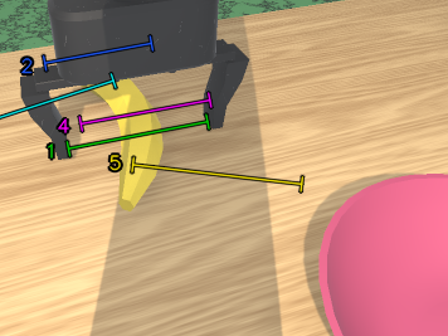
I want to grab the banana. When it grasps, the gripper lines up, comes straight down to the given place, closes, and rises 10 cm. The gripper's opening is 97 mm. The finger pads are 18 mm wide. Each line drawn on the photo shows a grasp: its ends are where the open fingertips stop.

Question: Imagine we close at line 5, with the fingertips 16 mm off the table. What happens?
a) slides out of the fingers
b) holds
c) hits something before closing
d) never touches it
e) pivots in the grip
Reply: c
